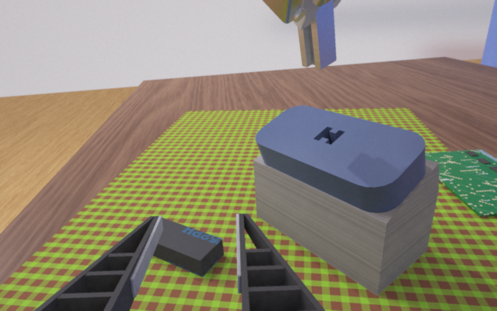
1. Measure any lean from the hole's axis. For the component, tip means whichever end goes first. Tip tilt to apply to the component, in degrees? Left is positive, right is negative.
-6°
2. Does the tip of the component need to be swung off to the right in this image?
Yes.
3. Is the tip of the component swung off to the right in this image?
No.
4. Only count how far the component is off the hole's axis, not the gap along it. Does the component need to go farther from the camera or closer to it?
Closer to the camera, by 2.2 mm.
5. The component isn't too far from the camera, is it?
Yes, it is.
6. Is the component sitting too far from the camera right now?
Yes
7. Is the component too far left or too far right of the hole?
right
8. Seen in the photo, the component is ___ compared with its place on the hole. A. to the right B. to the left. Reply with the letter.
A
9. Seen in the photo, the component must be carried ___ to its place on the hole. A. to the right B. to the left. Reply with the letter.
B
